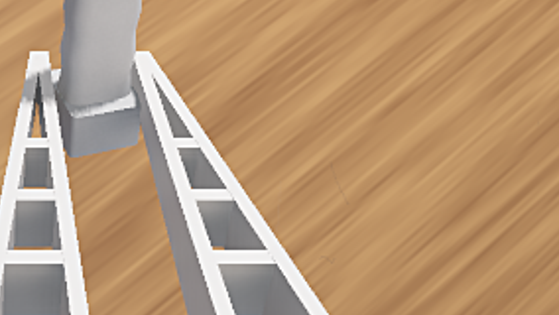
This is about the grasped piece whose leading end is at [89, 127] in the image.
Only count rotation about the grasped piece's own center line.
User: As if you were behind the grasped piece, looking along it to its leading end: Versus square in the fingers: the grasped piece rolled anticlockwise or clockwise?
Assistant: Anticlockwise
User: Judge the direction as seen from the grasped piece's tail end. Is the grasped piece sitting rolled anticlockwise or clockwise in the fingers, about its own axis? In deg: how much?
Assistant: 16° anticlockwise
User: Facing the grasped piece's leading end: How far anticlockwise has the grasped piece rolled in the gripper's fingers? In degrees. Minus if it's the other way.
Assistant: -16
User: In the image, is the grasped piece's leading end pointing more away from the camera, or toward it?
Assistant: Away
